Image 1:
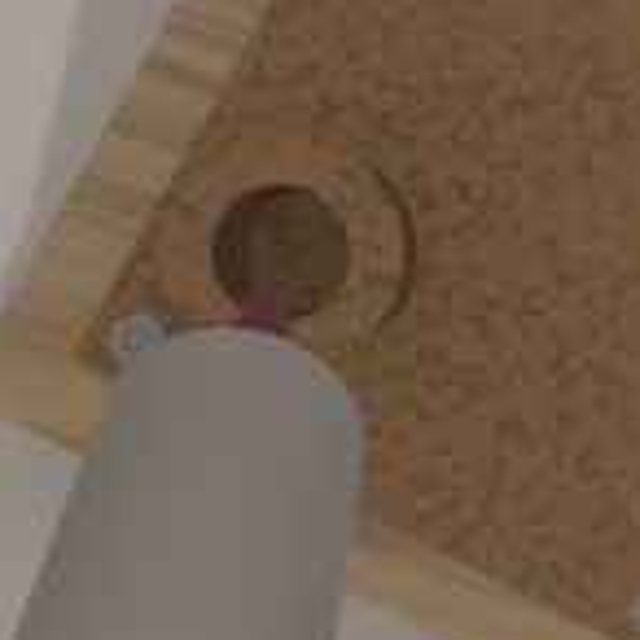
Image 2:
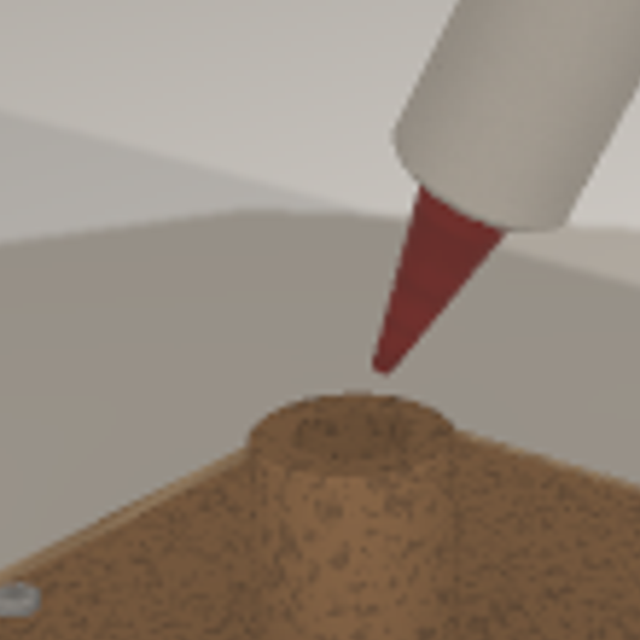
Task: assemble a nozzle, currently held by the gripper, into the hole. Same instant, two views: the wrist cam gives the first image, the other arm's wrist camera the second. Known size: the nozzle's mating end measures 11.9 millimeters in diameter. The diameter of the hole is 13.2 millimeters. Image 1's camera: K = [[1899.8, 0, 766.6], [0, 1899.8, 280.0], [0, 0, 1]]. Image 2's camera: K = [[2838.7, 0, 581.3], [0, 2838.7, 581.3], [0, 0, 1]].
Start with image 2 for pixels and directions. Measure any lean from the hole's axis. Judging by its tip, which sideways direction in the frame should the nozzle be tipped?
Right
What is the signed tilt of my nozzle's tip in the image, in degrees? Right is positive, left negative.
-26°
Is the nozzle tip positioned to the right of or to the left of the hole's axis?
Right
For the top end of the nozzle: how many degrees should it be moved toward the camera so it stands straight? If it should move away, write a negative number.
-6°
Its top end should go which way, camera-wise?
Away from the camera.
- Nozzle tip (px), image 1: (272, 291)
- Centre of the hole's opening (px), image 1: (281, 252)
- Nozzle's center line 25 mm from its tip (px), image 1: (234, 435)
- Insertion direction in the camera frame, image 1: [-0.13, -0.02, 0.99]
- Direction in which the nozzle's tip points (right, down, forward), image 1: [-0.11, -0.46, 0.88]
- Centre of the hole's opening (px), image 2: (352, 434)
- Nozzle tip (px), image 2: (381, 368)
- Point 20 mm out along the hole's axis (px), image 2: (346, 265)
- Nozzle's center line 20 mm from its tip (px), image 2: (458, 218)
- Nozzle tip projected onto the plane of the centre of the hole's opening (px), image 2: (383, 435)
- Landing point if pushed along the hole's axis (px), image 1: (282, 289)
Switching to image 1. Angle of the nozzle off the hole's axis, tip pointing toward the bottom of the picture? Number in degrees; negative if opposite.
-26
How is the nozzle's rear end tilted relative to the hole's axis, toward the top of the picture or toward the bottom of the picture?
Down
